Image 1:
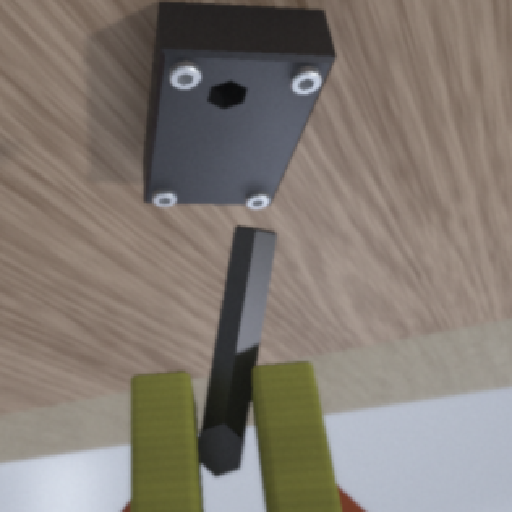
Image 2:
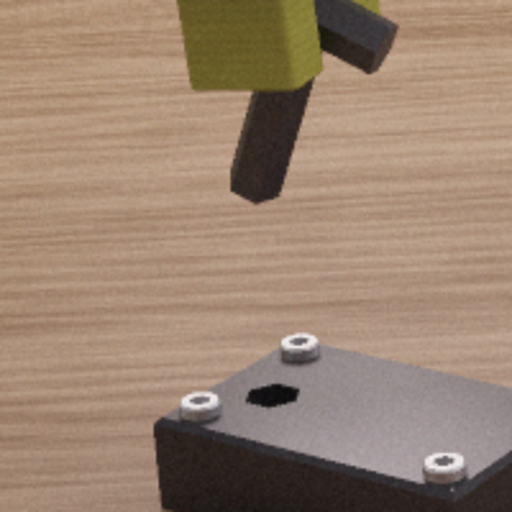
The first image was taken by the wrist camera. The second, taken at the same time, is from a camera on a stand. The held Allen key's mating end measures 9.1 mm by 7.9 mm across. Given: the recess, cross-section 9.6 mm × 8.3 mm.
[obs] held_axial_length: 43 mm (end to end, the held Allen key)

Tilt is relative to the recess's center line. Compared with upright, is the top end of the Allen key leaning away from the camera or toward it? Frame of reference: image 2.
toward
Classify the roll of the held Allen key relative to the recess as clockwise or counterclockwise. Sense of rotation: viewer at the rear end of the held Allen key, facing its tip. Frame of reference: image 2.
Counterclockwise
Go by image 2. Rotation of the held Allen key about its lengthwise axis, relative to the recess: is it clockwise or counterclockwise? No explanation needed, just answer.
Counterclockwise
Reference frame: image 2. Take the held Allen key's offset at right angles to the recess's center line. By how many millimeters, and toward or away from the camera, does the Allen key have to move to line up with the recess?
2.7 mm toward the camera.
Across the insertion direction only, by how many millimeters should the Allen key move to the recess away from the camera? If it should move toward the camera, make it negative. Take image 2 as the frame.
-2.7 mm
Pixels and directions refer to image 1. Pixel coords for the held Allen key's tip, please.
(256, 229)
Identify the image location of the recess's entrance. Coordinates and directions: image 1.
(227, 95)
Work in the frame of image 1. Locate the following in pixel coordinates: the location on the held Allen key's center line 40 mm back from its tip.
(220, 448)
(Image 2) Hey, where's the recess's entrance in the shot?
(272, 395)
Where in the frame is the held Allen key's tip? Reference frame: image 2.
(254, 186)
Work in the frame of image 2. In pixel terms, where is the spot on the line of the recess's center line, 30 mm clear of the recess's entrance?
(257, 221)
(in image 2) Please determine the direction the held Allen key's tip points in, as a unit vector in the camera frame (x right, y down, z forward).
[-0.23, 0.73, 0.64]
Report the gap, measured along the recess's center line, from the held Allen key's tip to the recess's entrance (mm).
34.9 mm
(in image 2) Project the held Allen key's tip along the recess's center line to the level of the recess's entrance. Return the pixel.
(271, 388)
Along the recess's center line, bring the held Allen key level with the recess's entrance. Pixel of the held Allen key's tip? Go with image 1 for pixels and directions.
(237, 89)
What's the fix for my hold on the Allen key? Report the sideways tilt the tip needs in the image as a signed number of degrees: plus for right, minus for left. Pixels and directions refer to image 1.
-16.4°
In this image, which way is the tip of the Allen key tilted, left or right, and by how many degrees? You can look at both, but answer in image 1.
Right, 16.4 degrees
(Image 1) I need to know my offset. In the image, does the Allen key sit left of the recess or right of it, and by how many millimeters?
Right of it, 2.5 mm
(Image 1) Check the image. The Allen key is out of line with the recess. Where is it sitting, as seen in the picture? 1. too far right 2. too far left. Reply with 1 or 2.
1
